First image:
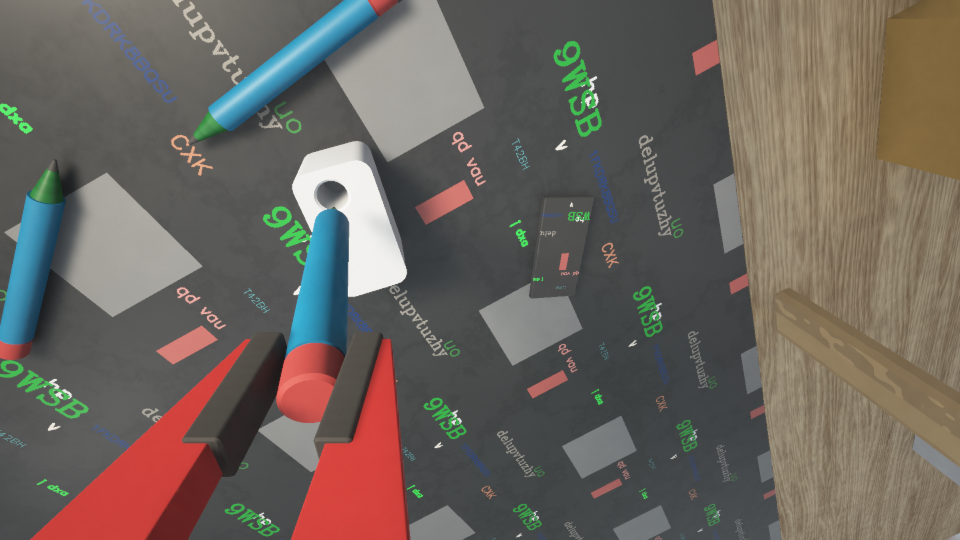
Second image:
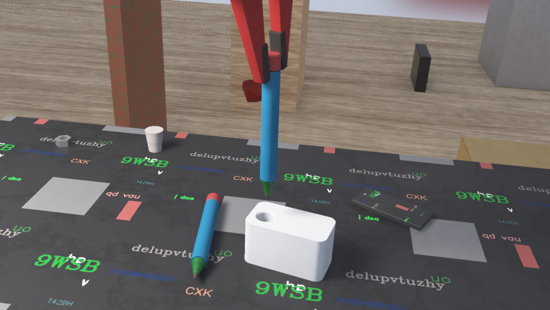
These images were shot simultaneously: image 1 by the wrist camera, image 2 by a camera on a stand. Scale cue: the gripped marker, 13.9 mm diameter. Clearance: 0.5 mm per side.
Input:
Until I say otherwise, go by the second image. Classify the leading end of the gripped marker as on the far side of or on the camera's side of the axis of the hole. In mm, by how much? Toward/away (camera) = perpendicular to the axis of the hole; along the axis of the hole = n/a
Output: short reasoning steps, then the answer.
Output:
The second image: leading end at (267, 200), hole at (265, 216)
The first image: leading end at (334, 208), hole at (332, 196)
Let g be the gap along the axis, d the offset away from the second image's camera, and s the offset to the right in the second image
s ≈ 1.2 mm
In the second image it looks 13.5 mm out along the axis: 0.84 g + 0.55 d = 13.5
In the first image it looks 5.1 mm out along the axis: 0.34 g - 0.74 d + 0.58 s = 5.1
Solving: g = 15.4 mm, d = 1.1 mm
So: far side, 1.1 mm
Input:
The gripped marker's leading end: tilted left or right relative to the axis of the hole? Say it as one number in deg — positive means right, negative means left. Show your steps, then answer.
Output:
Leading end at (267, 200)
50 mm back along its center line: (269, 145)
If it were straight, that would be at (269, 146)
The difference has a component of 0.8 px left
At about 1.25 px/mm, that's 0.8 / 1.25 = 0.6 mm
Its rear end leans asin(0.6 / 50) = 1° that way, so its leading end points right
So: +1
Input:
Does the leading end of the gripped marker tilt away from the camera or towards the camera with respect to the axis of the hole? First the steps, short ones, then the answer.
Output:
If it were straight, the gripped marker would be seen about 59° from end-on
It's seen about 61° from end-on
Its rear end leans 61 - 59 = 2° away from the camera, so its leading end points towards the camera
So: towards
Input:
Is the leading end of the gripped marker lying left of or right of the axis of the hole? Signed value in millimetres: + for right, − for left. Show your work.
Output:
Leading end at (267, 200), hole at (265, 216)
Gap along the axis ≈ 15.4 mm
Pushed straight in, it lands at (266, 215)
Its miss has a component of 1.4 px right
Scale that way ≈ 1.18 px/mm
Offset = 1.4 / 1.18 = 1.2 mm
So: +1.2
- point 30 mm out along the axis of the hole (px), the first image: (328, 220)
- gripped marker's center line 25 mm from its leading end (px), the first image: (331, 228)
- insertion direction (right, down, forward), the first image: [-0.22, -0.48, 0.85]
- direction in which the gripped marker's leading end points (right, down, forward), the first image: [-0.24, -0.45, 0.86]
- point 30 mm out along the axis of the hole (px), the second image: (266, 185)
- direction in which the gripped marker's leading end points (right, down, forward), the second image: [-0.03, 0.91, 0.42]
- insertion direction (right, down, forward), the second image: [-0.04, 0.89, 0.45]
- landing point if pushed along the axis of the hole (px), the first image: (335, 197)
